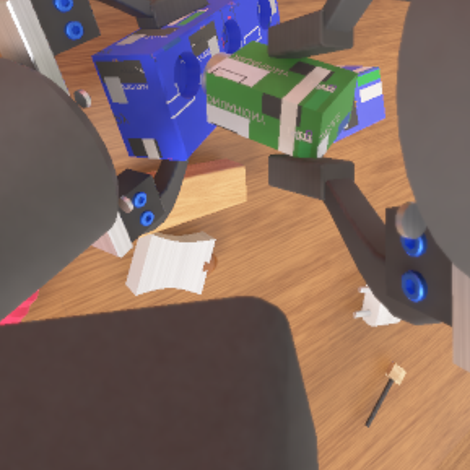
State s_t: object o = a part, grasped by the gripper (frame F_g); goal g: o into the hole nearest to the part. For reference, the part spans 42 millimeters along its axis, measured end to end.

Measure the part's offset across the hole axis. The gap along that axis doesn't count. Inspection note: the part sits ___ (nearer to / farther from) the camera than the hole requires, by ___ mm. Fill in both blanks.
Nearer to, 2.1 mm
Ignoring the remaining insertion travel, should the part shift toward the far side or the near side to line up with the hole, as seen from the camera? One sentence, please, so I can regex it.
It should shift toward the far side.
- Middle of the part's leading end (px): [215, 74]
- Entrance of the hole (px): [188, 75]
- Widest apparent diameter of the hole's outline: 48 px
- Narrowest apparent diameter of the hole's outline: 27 px
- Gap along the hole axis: 11.4 mm
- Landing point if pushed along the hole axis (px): [184, 74]
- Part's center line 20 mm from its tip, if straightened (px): [273, 73]
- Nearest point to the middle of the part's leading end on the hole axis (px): [218, 74]
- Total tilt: 17°
